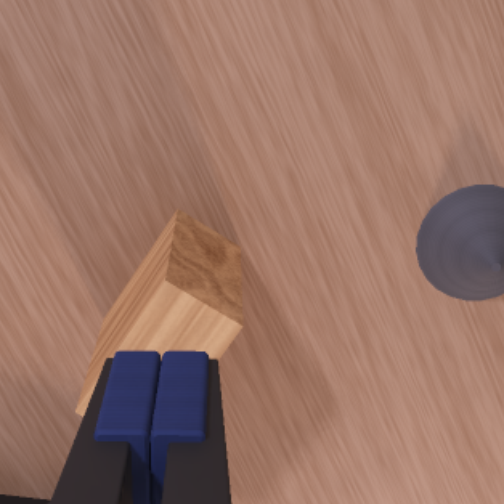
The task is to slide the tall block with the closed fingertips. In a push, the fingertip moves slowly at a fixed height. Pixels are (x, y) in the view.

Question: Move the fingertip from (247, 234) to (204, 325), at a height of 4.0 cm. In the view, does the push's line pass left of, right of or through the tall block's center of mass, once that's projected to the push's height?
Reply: Right of it

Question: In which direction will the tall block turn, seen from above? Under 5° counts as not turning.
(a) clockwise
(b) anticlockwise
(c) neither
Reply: a
